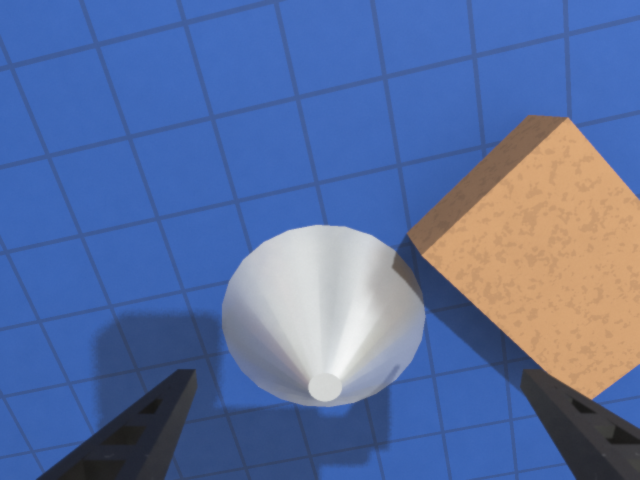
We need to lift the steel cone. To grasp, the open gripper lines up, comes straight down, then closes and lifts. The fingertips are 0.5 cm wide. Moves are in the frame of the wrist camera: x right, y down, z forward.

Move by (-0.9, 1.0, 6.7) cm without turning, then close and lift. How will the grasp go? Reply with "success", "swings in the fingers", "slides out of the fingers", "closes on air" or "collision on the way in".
slides out of the fingers
